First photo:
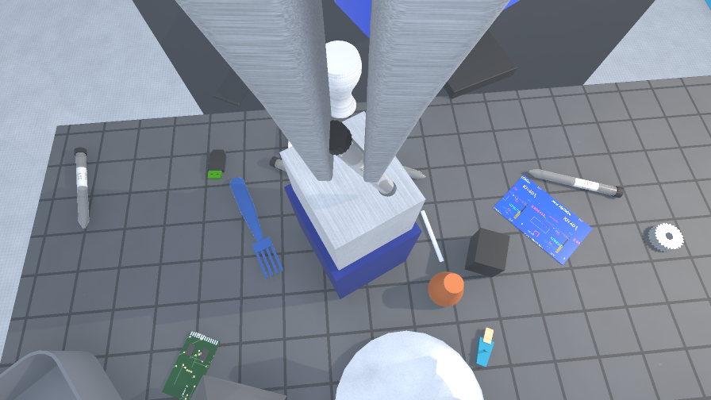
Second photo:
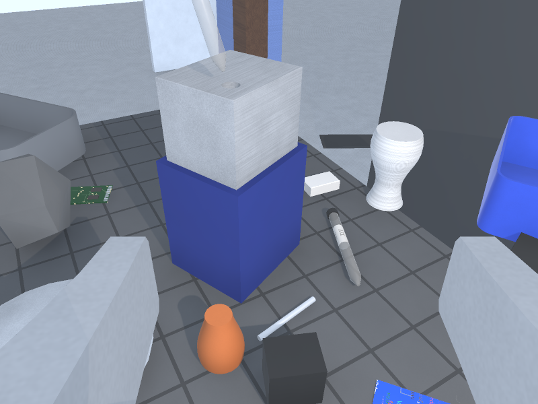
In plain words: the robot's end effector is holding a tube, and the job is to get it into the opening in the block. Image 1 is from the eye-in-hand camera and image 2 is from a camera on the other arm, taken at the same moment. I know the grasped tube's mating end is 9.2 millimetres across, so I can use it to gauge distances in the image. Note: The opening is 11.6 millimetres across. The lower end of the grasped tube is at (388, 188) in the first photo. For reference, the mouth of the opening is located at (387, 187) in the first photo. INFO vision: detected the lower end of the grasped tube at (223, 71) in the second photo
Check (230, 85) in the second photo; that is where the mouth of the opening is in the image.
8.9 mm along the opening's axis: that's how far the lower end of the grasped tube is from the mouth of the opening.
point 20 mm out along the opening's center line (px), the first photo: (390, 173)
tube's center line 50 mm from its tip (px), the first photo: (366, 167)
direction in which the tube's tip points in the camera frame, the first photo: [0.30, 0.18, 0.94]
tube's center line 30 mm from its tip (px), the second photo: (206, 18)
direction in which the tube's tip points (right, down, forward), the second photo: [0.28, 0.87, 0.40]
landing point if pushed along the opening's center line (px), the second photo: (224, 86)
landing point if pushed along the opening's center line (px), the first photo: (387, 194)
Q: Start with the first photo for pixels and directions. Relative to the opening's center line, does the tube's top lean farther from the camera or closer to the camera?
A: closer
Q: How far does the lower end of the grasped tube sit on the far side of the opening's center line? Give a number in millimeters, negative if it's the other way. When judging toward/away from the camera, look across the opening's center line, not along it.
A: -4.3
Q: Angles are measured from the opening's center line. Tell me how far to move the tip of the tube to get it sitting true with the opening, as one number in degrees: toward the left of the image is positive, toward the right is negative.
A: 14°
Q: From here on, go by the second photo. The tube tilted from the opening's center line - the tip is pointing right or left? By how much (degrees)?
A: right, 16°
